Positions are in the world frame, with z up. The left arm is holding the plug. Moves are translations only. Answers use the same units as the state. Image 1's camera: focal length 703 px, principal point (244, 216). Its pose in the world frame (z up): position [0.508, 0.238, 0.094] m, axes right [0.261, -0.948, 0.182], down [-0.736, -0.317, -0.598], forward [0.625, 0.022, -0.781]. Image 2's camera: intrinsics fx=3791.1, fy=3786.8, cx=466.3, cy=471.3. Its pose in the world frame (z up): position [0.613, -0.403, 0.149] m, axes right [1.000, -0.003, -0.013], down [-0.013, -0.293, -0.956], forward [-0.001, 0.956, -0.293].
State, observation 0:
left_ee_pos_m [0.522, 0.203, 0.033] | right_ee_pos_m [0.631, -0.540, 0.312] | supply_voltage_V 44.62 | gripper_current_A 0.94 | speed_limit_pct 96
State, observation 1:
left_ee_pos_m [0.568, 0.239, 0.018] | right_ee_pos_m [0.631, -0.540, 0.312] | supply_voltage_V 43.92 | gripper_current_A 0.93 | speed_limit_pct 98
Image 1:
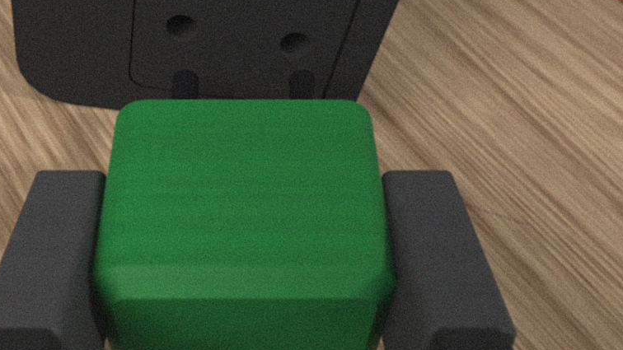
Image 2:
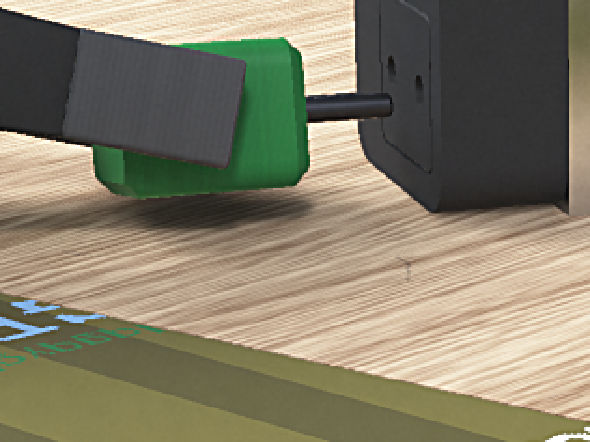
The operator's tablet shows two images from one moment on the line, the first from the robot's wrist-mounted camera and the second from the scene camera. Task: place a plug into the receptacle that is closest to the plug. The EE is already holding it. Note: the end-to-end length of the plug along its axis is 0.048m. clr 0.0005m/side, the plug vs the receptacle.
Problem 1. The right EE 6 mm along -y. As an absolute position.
[0.631, -0.546, 0.312]
